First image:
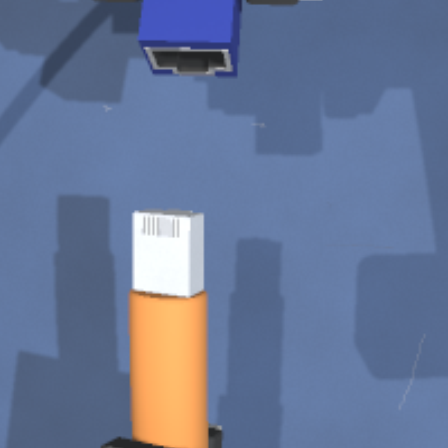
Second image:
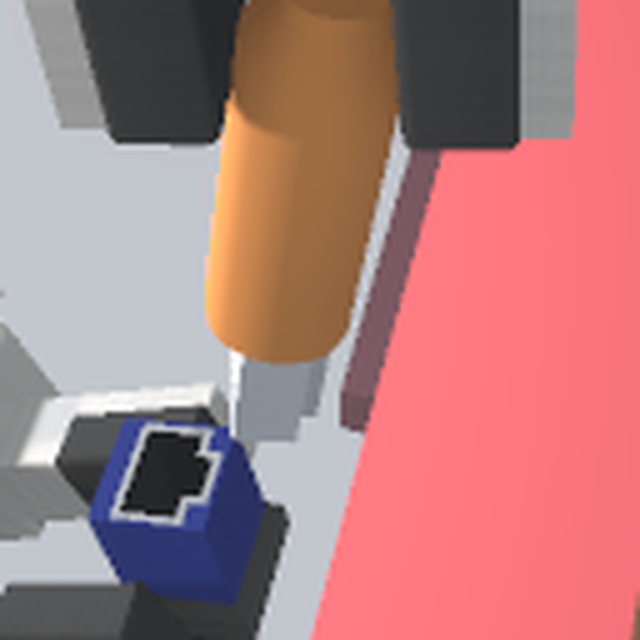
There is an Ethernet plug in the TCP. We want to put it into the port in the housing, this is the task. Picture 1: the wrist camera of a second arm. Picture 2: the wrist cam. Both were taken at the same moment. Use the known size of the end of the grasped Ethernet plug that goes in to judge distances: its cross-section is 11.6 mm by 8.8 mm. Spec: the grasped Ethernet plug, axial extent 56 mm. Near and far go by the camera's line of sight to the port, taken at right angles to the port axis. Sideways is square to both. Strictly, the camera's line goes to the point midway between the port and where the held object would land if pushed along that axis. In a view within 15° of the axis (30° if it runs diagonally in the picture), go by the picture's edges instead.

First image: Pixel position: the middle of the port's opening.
(189, 59)
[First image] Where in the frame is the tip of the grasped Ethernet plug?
(168, 212)
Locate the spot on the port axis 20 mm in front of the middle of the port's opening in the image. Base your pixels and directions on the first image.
(179, 173)
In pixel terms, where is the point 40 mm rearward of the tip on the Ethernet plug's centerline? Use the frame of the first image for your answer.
(169, 411)
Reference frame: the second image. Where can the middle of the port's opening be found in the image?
(162, 473)
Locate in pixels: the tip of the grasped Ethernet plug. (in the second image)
(262, 395)
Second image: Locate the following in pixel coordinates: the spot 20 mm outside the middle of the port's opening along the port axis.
(114, 365)
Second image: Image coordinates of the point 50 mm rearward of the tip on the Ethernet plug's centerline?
(325, 36)
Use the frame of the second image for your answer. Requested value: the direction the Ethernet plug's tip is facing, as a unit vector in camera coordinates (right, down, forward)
[-0.24, 0.65, 0.72]
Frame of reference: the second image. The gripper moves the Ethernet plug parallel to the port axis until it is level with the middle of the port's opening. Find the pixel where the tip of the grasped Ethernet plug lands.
(306, 521)
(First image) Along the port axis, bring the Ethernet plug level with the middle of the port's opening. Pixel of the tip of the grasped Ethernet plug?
(178, 98)
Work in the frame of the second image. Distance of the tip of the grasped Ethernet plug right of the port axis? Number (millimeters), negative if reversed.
13.5
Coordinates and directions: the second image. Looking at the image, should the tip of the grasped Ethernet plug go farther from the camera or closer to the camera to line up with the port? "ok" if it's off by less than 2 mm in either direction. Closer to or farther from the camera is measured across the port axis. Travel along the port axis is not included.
Farther
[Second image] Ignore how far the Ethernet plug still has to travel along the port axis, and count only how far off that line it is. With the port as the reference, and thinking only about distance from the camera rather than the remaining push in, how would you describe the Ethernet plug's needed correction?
Further from the camera
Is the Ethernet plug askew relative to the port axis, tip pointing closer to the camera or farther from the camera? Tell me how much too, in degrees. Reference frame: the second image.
Farther, 10.3 degrees
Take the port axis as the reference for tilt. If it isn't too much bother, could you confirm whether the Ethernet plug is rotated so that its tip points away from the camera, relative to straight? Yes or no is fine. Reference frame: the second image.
Yes
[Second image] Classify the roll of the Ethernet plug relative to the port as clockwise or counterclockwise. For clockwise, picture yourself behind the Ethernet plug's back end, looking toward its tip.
Counterclockwise
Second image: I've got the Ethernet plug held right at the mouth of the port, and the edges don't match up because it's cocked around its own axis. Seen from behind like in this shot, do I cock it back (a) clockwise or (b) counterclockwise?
a
